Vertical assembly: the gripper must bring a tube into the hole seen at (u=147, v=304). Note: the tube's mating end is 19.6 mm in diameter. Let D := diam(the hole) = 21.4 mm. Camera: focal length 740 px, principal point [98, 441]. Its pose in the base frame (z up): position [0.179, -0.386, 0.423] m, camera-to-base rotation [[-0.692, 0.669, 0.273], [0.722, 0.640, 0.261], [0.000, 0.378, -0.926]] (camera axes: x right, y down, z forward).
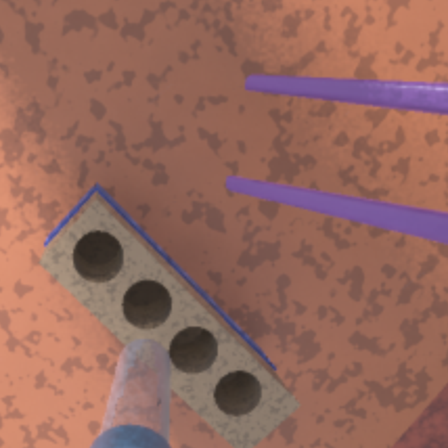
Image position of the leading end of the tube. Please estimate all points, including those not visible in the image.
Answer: [144, 363]
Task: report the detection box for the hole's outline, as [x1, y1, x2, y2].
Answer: [122, 279, 172, 329]
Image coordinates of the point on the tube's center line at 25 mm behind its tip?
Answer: [141, 383]
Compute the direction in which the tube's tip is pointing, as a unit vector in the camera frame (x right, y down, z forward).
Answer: [0.09, -0.38, 0.92]
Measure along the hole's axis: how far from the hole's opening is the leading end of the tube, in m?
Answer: Unclear when looking along the axis: roughly 0.0160 to 0.0490 m. A look from the side would settle it.
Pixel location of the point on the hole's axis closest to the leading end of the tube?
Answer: [154, 330]
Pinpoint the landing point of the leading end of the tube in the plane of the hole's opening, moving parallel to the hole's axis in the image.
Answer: [138, 334]
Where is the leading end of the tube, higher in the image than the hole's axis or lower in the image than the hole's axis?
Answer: lower
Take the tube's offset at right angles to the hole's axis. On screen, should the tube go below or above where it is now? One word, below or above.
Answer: above
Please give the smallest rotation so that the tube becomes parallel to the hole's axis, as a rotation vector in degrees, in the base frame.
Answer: [-4, -4, 0]
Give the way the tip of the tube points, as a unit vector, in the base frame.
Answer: [-0.06, 0.07, -1.00]
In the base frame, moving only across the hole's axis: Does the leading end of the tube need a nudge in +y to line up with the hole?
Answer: no
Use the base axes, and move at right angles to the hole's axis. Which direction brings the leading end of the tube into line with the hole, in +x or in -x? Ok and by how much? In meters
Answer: 0.0115 m -x
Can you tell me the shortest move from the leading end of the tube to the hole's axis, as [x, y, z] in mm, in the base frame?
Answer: [-11.5, -6.3, 0.0]
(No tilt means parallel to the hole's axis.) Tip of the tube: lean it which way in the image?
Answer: Left
